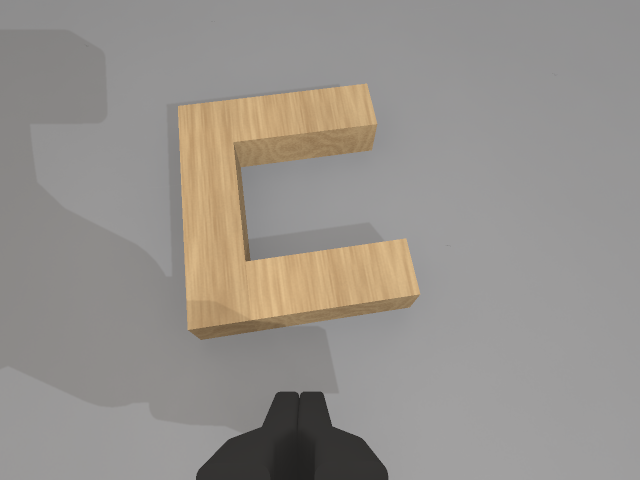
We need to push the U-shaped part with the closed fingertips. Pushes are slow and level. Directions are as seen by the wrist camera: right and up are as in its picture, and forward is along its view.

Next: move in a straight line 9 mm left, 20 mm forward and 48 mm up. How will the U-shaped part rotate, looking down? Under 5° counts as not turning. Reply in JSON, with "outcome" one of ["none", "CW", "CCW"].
{"outcome": "none"}

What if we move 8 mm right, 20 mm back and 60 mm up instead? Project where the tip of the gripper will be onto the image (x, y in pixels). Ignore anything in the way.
[326, 239]
